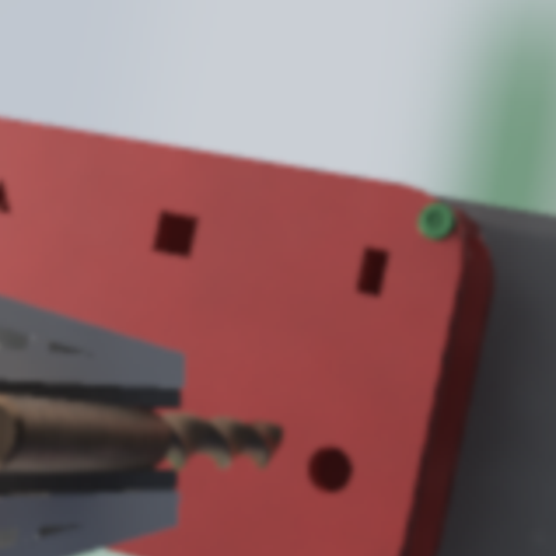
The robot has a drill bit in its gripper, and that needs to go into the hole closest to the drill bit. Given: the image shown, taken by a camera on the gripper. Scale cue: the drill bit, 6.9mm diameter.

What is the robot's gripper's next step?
Swing the drill bit's back end 2° farther from the camera, pivoting on its leading end. Move the drill bit 2.7 mm down in the image and 0.9 mm farther from the camera. Then push it straight in.
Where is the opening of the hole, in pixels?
[329, 469]
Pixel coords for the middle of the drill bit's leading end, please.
[268, 445]
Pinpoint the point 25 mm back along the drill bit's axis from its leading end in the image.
[213, 442]
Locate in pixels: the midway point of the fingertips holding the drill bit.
[159, 437]
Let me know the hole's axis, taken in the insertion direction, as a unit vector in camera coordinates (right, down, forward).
[0.37, 0.15, 0.92]
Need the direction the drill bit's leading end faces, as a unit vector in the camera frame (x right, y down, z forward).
[0.34, 0.13, 0.93]
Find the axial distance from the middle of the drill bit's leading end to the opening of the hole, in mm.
35.1
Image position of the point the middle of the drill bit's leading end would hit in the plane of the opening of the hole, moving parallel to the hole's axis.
[336, 453]
